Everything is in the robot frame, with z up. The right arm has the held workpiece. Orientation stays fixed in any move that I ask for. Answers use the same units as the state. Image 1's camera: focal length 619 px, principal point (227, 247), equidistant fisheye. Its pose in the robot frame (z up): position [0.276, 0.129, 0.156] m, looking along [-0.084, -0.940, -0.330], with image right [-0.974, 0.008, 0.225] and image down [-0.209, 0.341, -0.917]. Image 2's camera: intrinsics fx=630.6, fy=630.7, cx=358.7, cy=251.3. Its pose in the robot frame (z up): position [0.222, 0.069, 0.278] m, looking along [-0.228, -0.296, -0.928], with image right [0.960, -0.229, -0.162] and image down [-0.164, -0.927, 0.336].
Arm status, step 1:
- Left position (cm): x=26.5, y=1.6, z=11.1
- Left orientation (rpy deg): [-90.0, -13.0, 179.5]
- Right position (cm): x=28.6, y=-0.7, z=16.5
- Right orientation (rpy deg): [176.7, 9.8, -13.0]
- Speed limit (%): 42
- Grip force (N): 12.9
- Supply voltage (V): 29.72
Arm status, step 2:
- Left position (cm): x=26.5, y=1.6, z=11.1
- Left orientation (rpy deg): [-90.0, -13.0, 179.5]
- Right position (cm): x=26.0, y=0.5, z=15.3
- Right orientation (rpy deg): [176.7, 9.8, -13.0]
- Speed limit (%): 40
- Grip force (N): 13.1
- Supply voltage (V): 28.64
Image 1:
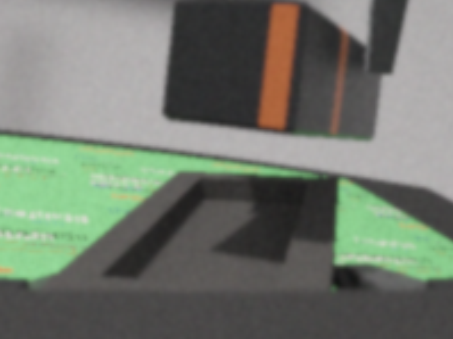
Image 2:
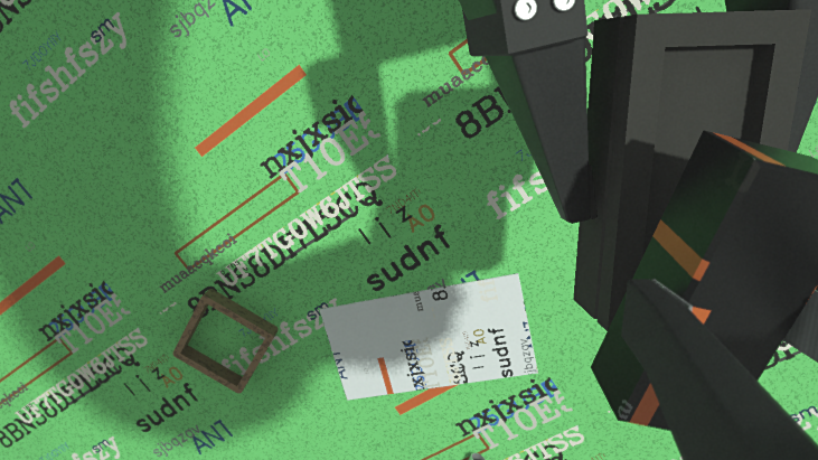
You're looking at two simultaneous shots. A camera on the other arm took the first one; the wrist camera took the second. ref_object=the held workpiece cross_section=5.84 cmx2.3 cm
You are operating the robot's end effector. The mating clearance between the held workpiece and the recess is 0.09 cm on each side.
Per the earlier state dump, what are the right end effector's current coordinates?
x=26.0, y=0.5, z=15.3
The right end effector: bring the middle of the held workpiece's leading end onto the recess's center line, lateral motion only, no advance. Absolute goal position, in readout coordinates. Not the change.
x=27.2, y=1.9, z=15.0
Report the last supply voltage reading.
28.64 V
